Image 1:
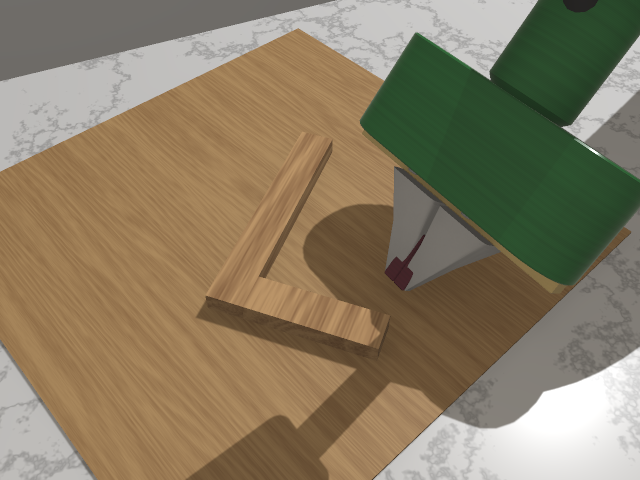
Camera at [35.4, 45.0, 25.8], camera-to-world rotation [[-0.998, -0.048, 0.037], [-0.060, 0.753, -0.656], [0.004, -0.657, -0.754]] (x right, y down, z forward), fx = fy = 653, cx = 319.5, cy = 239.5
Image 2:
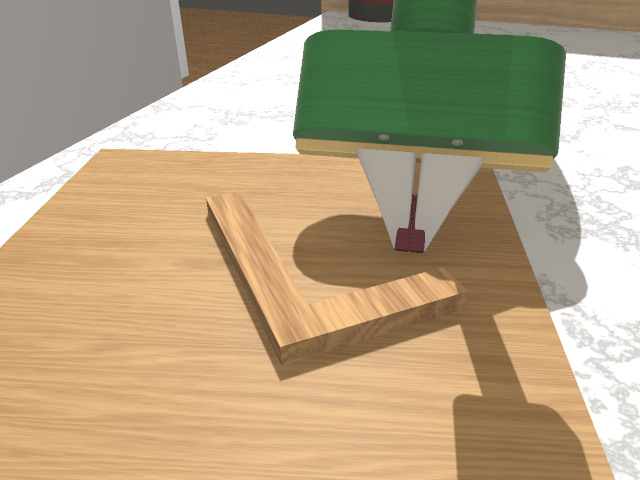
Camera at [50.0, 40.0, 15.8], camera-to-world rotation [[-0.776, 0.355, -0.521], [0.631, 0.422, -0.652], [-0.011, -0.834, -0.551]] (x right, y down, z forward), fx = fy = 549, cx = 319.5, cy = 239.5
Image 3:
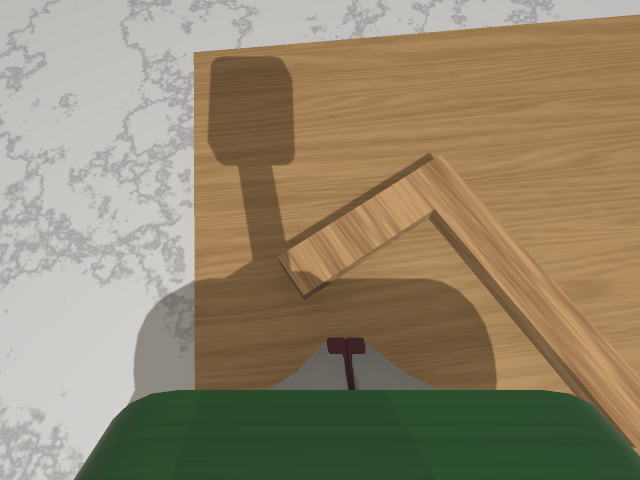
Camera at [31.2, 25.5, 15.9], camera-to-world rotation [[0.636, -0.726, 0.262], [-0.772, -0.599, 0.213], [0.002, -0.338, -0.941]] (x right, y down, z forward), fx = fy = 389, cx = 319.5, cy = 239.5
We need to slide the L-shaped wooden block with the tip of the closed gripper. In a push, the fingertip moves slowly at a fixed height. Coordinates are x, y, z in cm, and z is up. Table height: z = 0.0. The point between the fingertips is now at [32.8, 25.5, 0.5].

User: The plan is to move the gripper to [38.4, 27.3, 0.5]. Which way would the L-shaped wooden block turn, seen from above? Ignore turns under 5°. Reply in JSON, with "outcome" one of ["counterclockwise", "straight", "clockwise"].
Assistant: {"outcome": "clockwise"}

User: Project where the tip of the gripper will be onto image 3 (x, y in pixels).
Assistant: [393, 214]

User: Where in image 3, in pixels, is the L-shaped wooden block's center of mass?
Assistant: [462, 268]
